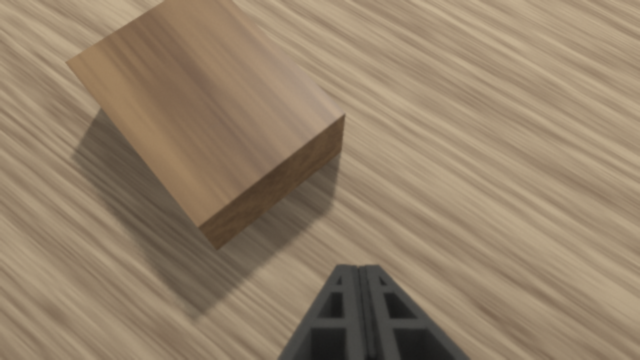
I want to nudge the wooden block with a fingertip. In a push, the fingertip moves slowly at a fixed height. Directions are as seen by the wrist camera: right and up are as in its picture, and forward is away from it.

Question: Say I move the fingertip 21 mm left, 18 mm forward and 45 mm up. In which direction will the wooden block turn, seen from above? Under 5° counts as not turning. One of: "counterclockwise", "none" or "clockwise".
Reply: counterclockwise

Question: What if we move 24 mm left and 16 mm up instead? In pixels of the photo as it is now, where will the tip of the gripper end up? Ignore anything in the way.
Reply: [264, 211]
